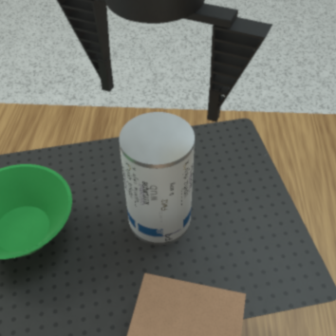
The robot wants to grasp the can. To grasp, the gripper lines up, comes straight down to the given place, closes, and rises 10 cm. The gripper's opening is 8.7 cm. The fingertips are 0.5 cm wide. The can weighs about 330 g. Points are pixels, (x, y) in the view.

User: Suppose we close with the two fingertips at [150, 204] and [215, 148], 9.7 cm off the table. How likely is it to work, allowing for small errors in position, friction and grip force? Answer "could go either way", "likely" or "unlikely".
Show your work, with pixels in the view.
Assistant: Way in: clear.
The fingers overlap it by 2.5 cm from their tips.
They meet a corner or a slope.
That's too steep for friction to hold.
Answer: unlikely
